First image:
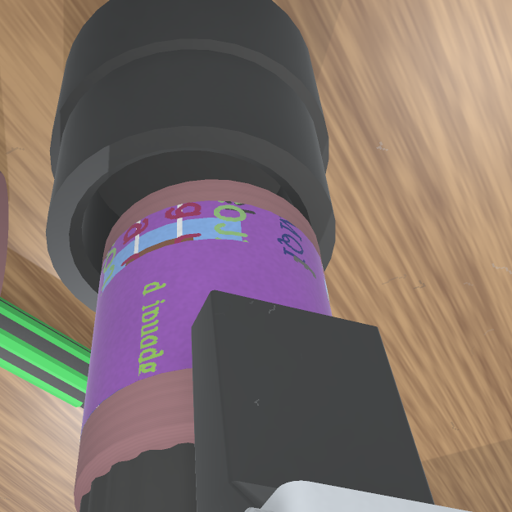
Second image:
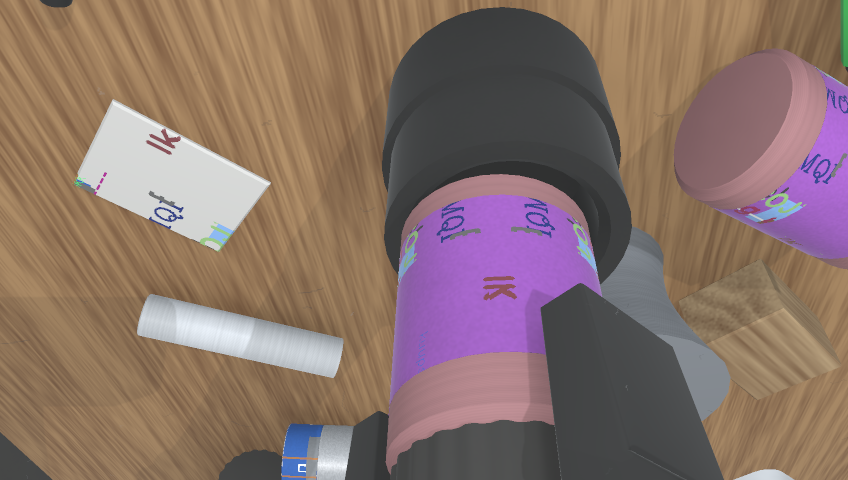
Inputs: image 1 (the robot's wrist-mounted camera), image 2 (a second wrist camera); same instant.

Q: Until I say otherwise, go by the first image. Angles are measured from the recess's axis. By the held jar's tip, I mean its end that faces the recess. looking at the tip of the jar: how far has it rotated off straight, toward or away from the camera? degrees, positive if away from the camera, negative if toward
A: +2°

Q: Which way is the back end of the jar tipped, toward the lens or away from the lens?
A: Toward the lens

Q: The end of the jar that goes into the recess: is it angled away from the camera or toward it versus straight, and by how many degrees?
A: Away from the camera, 2°

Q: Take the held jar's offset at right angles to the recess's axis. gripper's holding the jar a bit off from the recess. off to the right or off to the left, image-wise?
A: to the right

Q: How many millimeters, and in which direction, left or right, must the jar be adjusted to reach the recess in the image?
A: 4 mm, left

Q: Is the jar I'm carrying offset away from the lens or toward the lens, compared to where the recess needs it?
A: It's offset away from the lens.

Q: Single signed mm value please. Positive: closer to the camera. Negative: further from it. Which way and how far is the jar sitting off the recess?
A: -1
